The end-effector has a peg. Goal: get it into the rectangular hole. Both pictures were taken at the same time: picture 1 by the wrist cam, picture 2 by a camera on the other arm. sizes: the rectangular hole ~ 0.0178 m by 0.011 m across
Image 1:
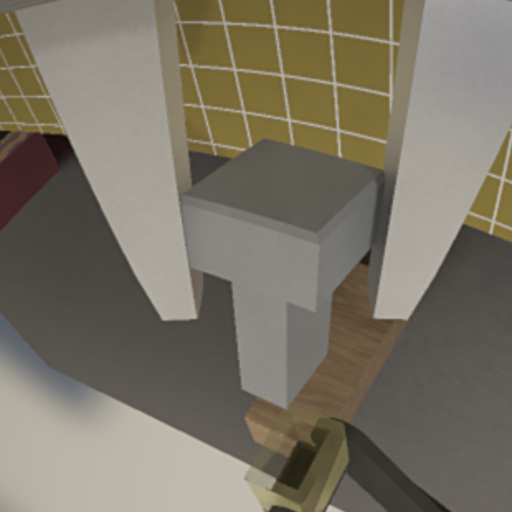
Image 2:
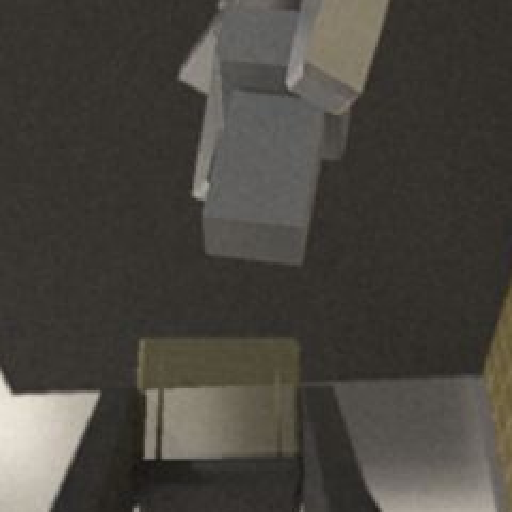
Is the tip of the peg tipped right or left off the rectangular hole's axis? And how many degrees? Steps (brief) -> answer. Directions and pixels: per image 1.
Tip at [285, 371]
30 mm back along its center line: [285, 254]
If it were straight, that would be at [255, 270]
The difference has a component of 34.0 px right
At about 6.1 px/mm, that's 34.0 / 6.1 = 5.6 mm
Its back end leans asin(5.6 / 30) = 11° that way, so its tip points left
=> 11° left
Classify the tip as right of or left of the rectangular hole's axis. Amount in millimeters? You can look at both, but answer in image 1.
3.6 mm right
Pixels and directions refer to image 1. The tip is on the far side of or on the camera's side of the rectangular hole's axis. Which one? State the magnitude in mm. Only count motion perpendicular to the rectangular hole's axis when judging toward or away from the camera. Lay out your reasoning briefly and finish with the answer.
Image 1: tip at [285, 371], rectangular hole at [294, 451]
Image 2: tip at [252, 241], rectangular hole at [219, 371]
Let g be the gap along the axis, d the offset away from image 1's camera, and s the offset to the right in image 1
s ≈ 3.6 mm
In image 1 it looks 16.3 mm out along the axis: 0.46 g + 0.89 d - 0.03 s = 16.3
In image 2 it looks 22.4 mm out along the axis: 0.81 g - 0.39 d + 0.44 s = 22.4
Solving: g = 27.7 mm, d = 4.1 mm
=> 4.1 mm to the far side
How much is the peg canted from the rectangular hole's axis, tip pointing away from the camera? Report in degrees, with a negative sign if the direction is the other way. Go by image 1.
-4
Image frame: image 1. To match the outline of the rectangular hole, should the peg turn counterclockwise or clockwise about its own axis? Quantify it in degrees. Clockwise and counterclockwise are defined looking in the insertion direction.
2° counterclockwise
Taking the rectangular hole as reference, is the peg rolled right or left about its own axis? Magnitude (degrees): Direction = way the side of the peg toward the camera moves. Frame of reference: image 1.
2° left
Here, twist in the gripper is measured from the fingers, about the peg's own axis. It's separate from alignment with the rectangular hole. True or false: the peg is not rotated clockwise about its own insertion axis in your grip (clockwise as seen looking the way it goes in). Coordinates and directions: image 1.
False
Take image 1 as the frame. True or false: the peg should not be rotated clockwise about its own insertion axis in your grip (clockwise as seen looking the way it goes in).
True
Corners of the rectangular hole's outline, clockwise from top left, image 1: [291, 414], [330, 429], [297, 490], [258, 473]
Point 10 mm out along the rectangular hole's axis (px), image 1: [288, 432]
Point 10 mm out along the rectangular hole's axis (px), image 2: [220, 320]
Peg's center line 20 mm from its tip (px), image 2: [271, 154]
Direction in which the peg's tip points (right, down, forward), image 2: [-0.17, 0.86, -0.48]
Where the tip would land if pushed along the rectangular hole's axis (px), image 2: [255, 372]
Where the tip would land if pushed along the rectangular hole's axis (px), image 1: [303, 432]
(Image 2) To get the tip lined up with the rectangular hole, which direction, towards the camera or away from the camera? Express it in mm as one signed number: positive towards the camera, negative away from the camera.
+0.3
